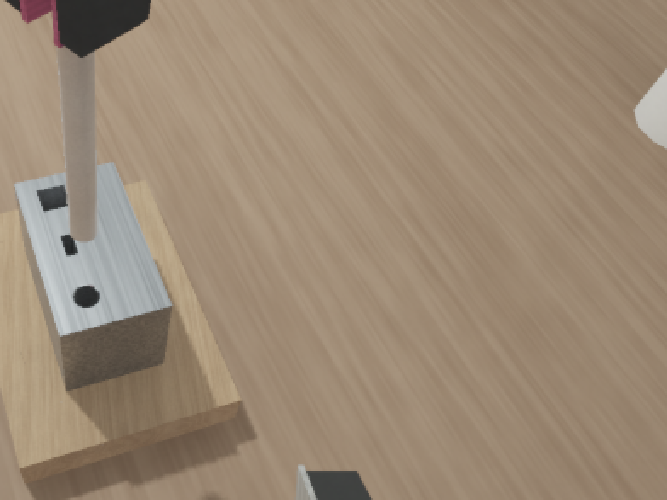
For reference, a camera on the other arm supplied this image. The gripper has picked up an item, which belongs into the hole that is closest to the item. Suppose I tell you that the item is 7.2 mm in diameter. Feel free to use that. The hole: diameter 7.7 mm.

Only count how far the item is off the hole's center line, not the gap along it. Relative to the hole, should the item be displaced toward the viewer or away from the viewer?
Away from the viewer
